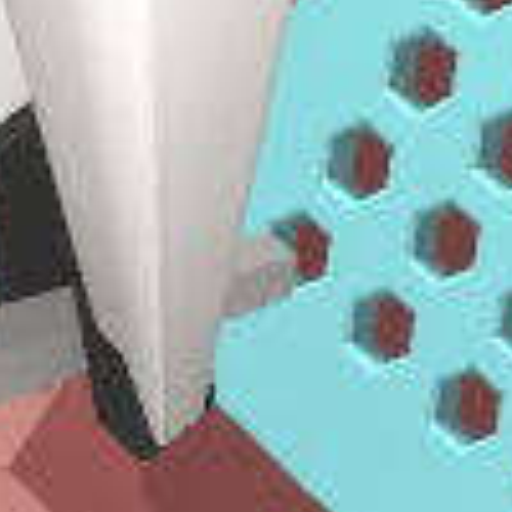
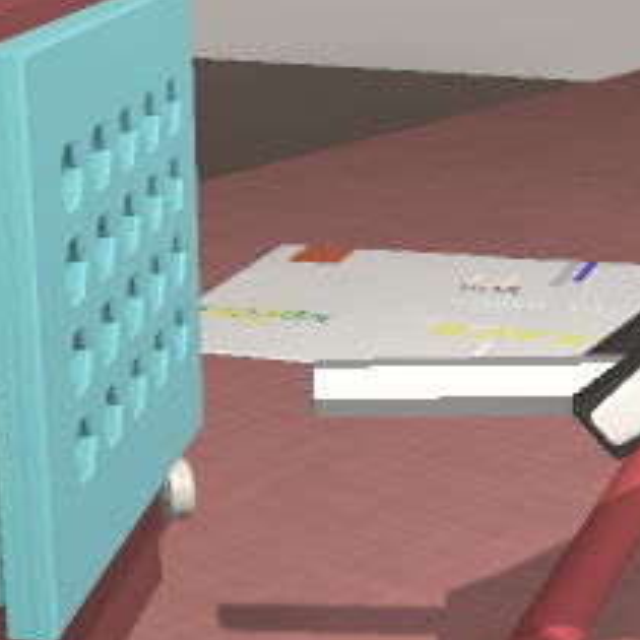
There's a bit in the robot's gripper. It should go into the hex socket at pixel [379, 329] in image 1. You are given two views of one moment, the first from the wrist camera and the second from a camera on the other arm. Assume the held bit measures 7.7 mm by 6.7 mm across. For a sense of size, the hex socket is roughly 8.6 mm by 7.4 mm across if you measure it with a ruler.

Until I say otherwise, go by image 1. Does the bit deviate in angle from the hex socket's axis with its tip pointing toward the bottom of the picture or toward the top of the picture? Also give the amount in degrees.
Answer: up, 6°

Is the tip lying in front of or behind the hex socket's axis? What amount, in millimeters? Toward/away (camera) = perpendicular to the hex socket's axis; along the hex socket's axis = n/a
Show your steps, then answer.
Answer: Image 1: tip at x=265, y=269, hex socket at x=379, y=329
Image 2: tip at x=312, y=388, hex socket at x=113, y=415
Let g be the gap along the axis, d the offset away from image 1's camera, and s the offset downward in image 1
s ≈ -7.2 mm
In image 1 it looks 10.6 mm out along the axis: 0.44 g + 0.9 d + 0.03 s = 10.6
In image 2 it looks 25.5 mm out along the axis: 0.96 g - 0.12 d + 0.24 s = 25.5
Solving: g = 28.1 mm, d = -1.7 mm
Answer: in front, 1.7 mm

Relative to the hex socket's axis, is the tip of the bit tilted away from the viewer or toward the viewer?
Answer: away
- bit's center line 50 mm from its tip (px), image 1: x=29, y=345
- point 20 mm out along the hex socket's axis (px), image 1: x=294, y=339
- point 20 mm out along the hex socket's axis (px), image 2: x=257, y=422
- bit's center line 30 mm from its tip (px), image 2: x=556, y=385
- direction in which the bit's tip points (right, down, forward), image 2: [-0.97, 0.01, 0.23]
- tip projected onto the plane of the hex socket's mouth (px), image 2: x=104, y=380
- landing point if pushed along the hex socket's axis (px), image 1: x=388, y=262
